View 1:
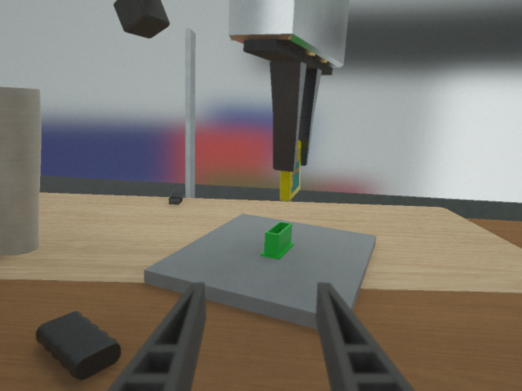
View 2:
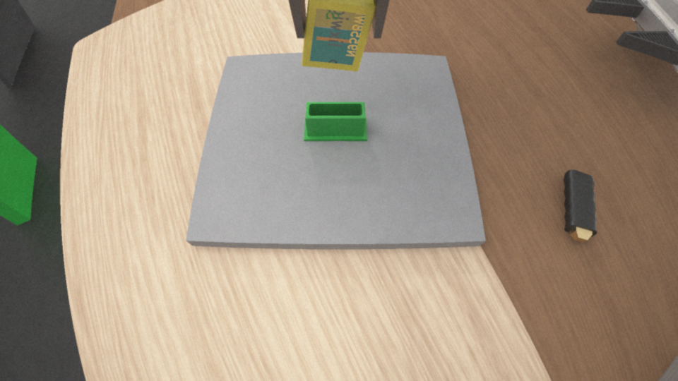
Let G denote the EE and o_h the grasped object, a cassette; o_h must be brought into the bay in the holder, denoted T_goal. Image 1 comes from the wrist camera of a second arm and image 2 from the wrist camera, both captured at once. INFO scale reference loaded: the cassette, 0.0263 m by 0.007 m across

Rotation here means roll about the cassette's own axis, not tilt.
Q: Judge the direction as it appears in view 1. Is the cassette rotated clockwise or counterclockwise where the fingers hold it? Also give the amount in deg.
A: 0 degrees
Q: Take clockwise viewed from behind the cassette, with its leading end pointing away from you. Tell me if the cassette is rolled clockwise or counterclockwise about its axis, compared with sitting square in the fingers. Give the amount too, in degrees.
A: 0 degrees
